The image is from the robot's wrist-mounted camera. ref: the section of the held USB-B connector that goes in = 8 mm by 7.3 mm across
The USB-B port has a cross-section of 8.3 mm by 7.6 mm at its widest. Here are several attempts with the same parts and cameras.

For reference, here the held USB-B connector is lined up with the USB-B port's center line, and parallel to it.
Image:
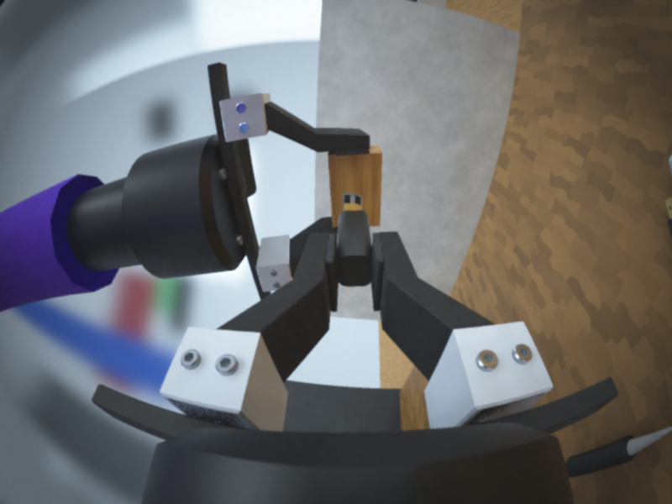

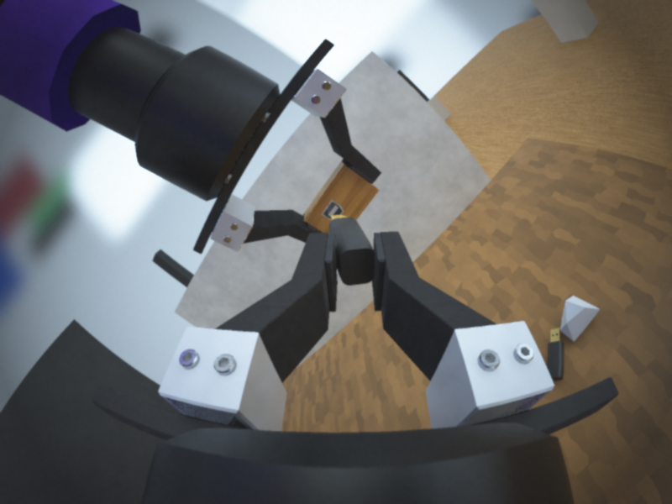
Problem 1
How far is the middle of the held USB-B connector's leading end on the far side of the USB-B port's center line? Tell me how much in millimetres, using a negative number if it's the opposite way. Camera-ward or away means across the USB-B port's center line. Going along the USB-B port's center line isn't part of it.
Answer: -1.4
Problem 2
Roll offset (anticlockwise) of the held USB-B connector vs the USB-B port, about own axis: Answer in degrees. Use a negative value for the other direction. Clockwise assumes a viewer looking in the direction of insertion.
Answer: 38.8

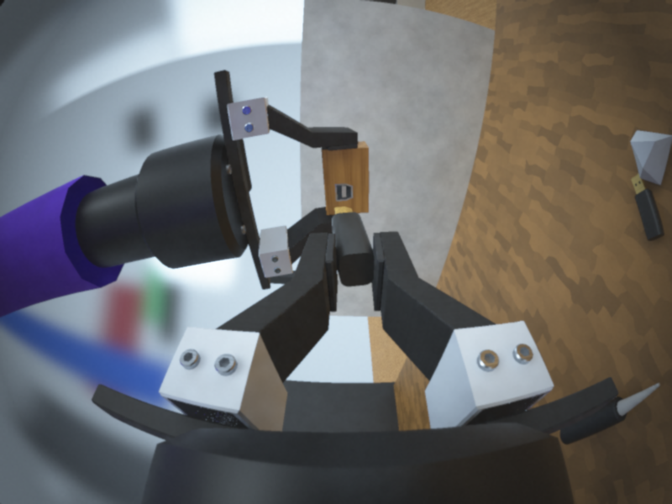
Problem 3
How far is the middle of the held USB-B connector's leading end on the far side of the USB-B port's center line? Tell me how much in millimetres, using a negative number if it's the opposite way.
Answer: -0.2
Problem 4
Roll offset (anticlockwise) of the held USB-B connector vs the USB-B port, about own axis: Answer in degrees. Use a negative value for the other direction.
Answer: -0.4

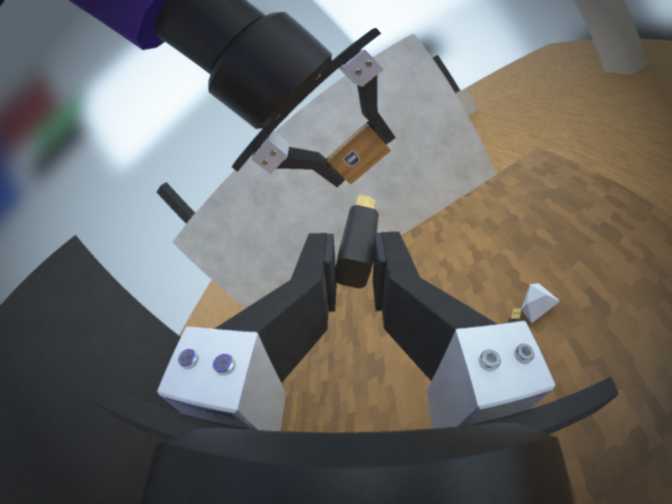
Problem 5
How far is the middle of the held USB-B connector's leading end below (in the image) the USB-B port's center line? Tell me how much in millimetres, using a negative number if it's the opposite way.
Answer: 3.0
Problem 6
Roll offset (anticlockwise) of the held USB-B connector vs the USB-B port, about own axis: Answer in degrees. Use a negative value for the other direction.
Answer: 37.7
